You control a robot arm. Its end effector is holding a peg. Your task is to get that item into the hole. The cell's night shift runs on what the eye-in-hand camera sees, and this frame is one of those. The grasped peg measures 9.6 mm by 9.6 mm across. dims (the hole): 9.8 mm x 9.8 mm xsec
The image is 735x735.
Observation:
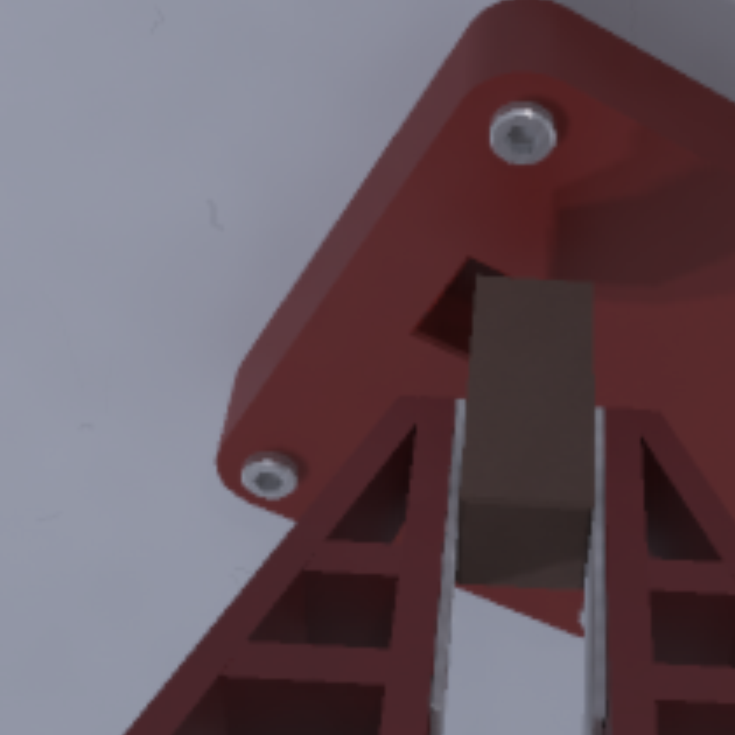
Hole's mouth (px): (490, 320)
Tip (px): (531, 320)
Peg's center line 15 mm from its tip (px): (526, 448)
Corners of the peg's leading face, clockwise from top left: (476, 272), (593, 279), (584, 366), (472, 359)
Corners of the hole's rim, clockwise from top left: (470, 260), (566, 307), (509, 376), (415, 332)
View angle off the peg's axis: 41 degrees
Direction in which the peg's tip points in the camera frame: [0.02, -0.68, 0.73]
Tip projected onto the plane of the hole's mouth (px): (533, 270)
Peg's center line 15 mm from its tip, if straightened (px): (526, 448)
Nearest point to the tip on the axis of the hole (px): (487, 371)
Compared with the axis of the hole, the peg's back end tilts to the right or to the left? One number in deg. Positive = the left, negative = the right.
0
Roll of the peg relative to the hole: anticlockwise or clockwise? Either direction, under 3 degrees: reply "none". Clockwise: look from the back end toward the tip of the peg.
Anticlockwise
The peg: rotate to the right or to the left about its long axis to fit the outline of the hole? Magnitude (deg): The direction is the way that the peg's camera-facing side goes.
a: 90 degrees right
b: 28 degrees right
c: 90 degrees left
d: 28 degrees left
b
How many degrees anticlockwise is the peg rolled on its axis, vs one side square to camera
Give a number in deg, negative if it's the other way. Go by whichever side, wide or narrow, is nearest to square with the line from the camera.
-2
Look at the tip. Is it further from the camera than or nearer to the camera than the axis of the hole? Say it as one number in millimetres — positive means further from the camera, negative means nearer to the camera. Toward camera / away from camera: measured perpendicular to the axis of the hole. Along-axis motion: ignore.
-6.0
